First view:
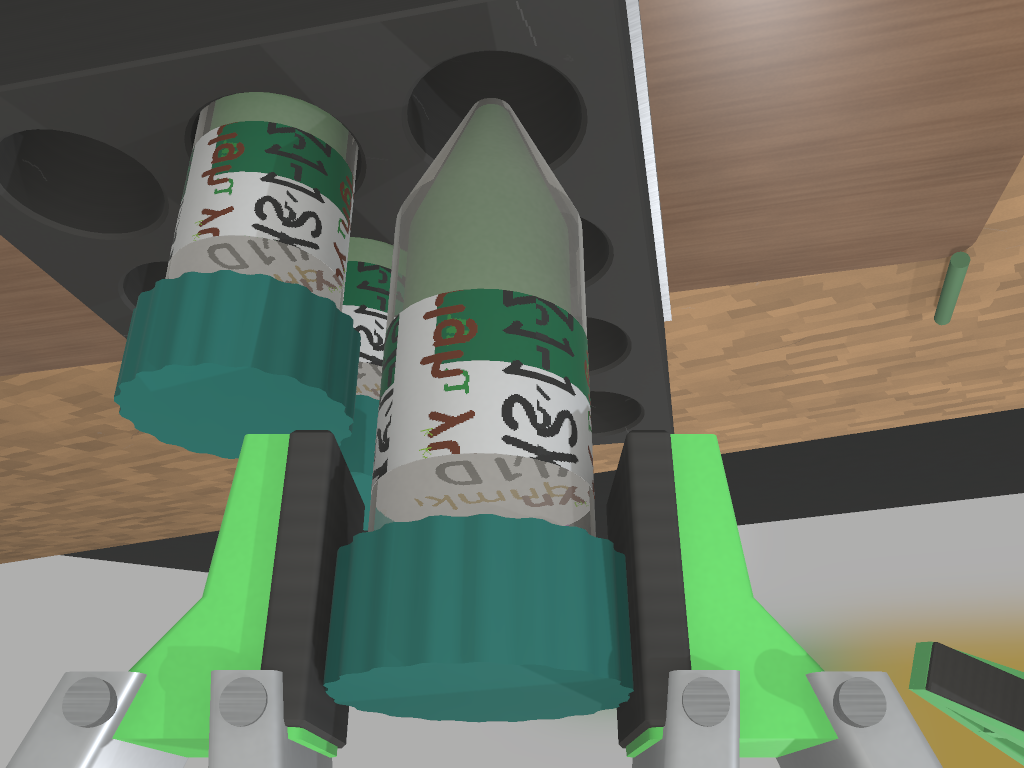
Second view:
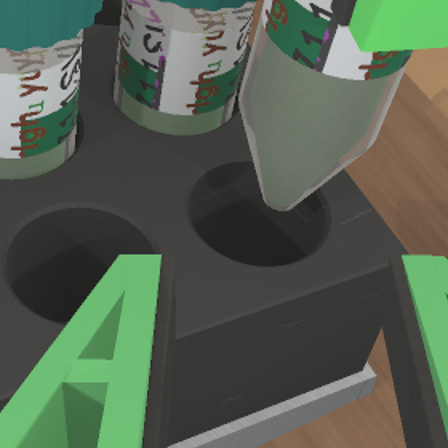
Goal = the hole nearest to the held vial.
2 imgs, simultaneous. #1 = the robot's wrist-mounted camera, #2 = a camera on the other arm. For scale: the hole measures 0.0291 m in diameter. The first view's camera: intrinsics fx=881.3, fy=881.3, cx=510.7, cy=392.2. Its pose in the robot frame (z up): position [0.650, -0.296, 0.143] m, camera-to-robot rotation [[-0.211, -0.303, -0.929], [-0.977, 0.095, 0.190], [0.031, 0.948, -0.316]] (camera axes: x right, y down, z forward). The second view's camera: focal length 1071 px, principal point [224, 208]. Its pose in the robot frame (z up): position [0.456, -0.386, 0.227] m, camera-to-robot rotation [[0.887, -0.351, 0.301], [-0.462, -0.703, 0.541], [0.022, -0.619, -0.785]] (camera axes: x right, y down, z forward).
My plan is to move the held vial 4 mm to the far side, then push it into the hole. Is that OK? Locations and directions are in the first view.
Not yet. Swing the held vial's back end 3 deg to the far side, pivoting on its tip. Then make that move, and slide it straight in.
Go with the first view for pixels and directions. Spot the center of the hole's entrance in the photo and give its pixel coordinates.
[494, 124]
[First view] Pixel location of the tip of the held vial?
[491, 114]
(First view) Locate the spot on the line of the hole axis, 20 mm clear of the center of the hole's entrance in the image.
[493, 221]
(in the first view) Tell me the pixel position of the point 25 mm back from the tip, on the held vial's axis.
[489, 236]
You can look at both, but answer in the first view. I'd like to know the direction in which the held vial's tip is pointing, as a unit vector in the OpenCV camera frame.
[0.01, -0.87, 0.49]
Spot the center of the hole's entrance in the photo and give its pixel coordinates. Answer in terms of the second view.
[258, 208]
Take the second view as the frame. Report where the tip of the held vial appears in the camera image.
[279, 198]
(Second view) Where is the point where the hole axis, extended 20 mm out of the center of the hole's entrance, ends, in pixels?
[276, 139]
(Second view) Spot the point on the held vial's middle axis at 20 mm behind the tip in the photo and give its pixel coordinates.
[303, 128]
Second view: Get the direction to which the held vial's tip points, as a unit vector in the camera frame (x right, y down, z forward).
[-0.20, 0.67, 0.72]
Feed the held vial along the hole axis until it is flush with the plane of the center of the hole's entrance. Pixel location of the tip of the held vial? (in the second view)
[277, 205]
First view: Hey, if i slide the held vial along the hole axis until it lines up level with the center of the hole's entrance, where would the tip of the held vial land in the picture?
[491, 104]
